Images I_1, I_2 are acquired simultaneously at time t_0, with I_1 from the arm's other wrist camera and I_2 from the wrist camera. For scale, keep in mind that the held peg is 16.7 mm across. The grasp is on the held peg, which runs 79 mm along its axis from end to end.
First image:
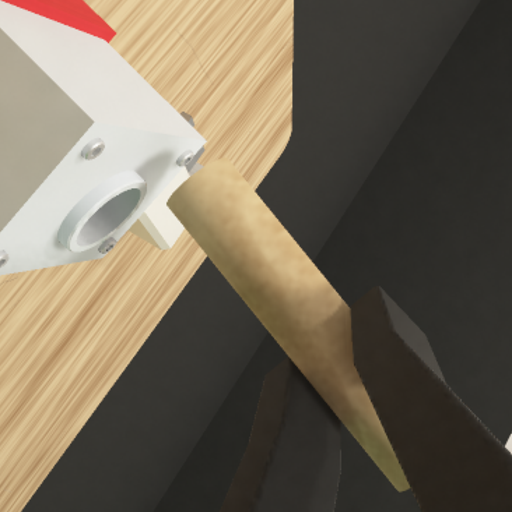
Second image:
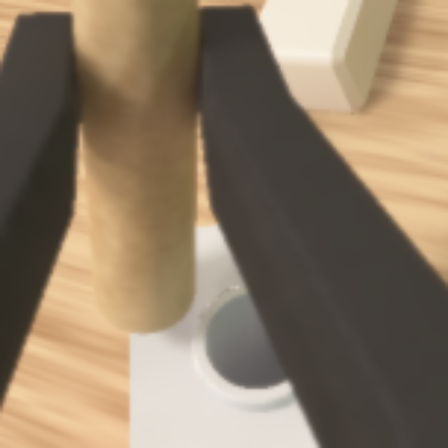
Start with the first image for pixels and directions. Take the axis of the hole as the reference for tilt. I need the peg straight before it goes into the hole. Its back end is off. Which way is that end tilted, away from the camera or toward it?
Away from the camera.
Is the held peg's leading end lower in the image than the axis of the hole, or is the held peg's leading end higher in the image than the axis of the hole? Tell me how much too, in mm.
19 mm higher
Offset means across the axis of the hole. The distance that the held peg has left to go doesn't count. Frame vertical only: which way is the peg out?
Toward the top
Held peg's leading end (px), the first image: (198, 182)
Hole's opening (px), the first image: (109, 217)
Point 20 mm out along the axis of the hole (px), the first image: (174, 283)
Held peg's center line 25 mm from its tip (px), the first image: (270, 271)
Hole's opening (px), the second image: (257, 339)
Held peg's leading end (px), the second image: (144, 288)
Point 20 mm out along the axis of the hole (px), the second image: (247, 269)
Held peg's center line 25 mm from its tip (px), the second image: (141, 192)
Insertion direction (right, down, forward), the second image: [0.11, 0.76, 0.64]
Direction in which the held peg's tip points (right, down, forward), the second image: [0.00, 0.78, 0.63]
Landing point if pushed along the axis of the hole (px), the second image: (150, 312)
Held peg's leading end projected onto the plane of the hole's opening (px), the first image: (174, 159)
